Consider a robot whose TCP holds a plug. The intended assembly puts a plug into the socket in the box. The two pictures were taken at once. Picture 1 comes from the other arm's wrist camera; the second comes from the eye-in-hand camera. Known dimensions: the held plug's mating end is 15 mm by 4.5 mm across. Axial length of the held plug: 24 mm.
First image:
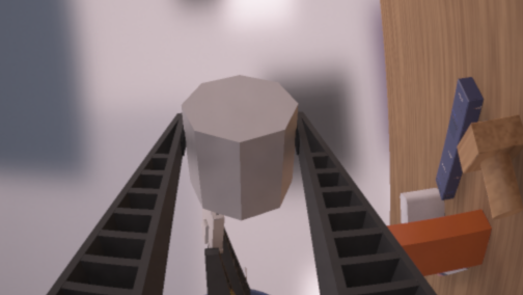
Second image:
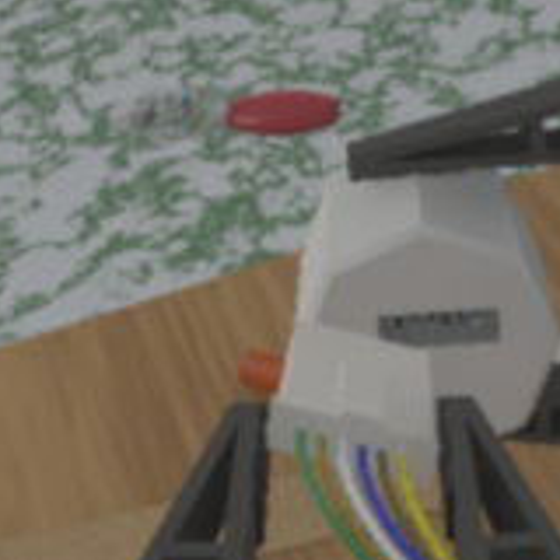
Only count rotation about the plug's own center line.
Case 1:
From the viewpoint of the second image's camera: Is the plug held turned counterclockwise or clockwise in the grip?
Clockwise
